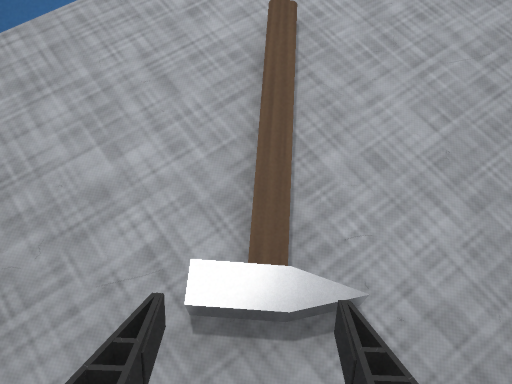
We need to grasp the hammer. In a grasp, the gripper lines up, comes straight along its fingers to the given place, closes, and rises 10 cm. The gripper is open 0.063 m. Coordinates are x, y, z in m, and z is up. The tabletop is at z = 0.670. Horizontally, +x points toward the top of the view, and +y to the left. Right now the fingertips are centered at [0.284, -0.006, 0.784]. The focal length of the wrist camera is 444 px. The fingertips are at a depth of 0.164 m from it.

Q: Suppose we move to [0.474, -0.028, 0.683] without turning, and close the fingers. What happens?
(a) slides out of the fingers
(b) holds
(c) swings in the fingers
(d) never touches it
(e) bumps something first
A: c
